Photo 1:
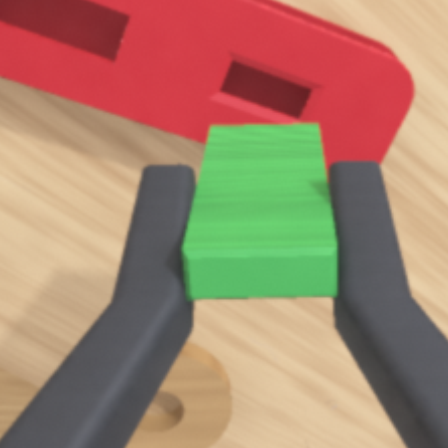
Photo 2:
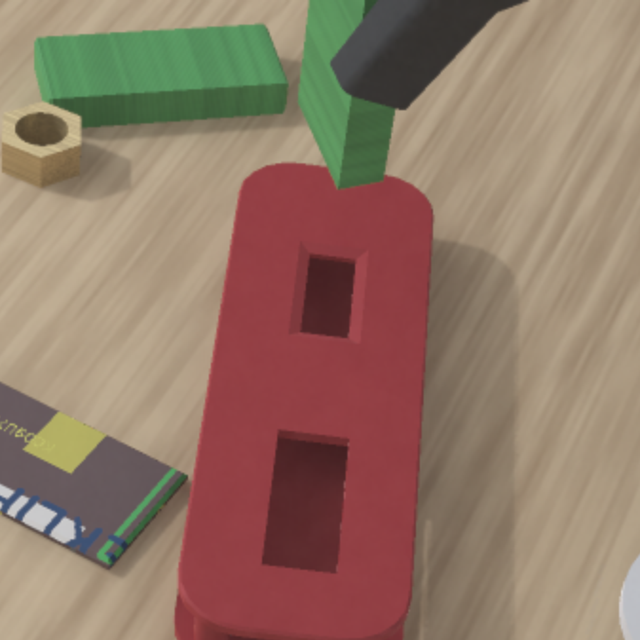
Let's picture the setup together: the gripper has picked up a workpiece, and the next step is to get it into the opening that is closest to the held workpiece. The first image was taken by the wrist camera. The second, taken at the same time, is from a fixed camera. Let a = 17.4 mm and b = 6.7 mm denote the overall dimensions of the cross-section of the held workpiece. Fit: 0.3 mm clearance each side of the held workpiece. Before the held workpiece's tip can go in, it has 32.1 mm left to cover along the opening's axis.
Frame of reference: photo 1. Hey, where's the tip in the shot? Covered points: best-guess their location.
(265, 142)
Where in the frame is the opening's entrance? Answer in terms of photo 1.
(266, 92)
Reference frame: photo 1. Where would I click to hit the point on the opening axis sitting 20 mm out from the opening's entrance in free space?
(278, 130)
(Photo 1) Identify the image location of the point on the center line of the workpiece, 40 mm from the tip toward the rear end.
(260, 268)
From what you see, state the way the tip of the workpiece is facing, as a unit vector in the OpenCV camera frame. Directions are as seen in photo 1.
[-0.01, -0.42, 0.91]
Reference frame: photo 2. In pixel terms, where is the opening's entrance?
(329, 291)
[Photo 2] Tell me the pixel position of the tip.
(339, 144)
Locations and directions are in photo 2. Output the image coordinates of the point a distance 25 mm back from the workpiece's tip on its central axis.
(358, 9)
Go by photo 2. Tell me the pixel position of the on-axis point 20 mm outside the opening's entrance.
(343, 191)
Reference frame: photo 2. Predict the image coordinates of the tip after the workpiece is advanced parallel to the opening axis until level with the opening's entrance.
(316, 310)
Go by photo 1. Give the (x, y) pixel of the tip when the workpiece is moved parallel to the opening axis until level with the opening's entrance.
(248, 77)
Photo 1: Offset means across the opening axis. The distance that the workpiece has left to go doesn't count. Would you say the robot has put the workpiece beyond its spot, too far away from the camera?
No
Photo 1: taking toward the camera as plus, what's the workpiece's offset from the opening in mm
+4 mm
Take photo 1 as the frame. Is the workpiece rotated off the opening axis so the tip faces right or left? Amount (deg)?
Right, 6°
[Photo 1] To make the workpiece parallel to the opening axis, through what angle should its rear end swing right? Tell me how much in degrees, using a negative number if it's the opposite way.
6
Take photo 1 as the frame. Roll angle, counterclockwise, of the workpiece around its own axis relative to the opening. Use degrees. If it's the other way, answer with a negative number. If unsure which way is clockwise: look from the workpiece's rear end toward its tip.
24
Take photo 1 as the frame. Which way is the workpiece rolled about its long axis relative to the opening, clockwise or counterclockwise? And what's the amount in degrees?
Counterclockwise, 24°
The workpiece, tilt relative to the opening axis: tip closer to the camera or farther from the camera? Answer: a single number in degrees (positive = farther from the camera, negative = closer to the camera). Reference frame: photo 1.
4
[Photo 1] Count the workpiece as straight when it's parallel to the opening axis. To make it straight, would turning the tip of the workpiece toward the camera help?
Yes
